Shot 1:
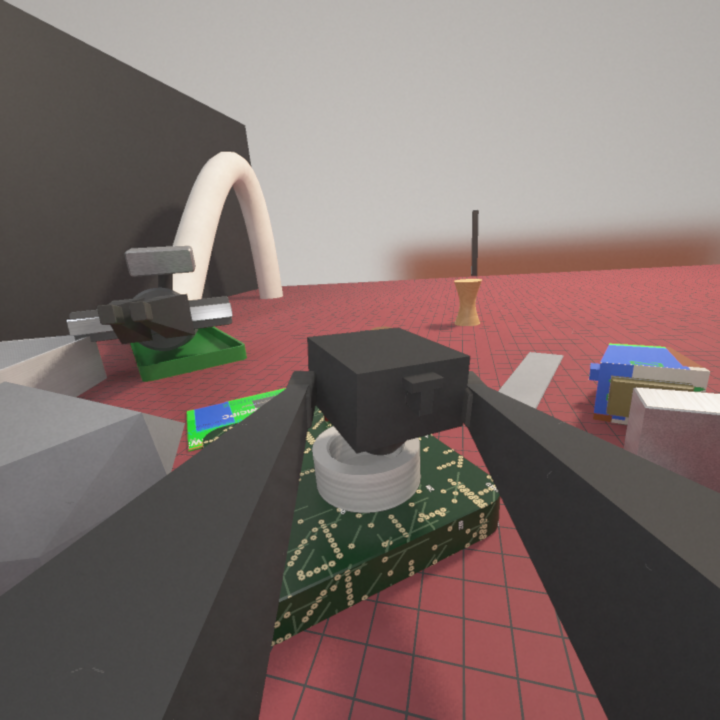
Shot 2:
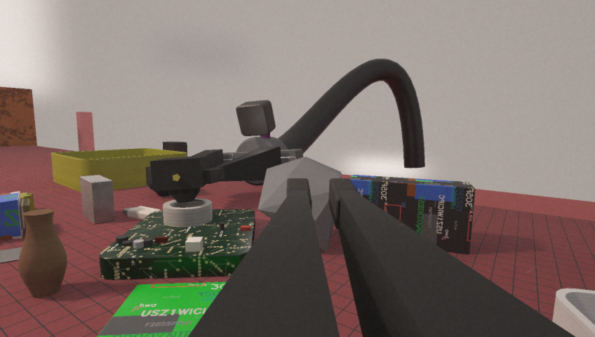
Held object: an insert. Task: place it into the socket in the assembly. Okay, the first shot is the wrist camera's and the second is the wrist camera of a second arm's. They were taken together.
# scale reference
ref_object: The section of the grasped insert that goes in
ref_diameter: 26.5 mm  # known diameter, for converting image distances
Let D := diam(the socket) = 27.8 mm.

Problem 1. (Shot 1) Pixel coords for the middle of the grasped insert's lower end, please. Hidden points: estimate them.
(379, 444)

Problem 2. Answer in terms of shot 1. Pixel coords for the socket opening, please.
(365, 442)

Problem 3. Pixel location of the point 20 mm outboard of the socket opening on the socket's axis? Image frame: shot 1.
(361, 393)

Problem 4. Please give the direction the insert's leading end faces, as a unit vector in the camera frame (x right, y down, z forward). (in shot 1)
[-0.01, 0.95, 0.31]

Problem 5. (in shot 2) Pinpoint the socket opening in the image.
(187, 203)

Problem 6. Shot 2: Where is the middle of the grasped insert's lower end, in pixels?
(185, 201)

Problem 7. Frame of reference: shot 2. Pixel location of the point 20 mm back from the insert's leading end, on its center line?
(183, 178)

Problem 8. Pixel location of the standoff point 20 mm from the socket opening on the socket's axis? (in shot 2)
(187, 180)

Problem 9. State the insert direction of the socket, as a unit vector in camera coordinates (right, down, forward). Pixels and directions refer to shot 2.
[-0.01, 0.99, 0.13]

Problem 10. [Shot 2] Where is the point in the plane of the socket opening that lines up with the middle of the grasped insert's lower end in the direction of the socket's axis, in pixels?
(185, 201)

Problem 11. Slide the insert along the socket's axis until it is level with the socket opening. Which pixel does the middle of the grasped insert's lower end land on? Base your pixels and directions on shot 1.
(379, 446)

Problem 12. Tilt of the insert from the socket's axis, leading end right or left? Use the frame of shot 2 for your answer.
Right

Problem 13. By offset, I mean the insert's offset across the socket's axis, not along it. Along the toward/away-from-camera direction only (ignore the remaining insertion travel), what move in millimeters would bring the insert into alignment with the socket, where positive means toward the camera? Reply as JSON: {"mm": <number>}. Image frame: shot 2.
{"mm": 5.7}

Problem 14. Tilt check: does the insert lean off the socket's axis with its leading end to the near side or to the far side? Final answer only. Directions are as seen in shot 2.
Near side

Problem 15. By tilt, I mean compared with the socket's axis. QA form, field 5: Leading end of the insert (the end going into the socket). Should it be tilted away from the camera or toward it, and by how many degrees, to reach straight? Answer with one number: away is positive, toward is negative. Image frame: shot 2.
4°

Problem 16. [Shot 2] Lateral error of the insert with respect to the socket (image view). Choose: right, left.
Left
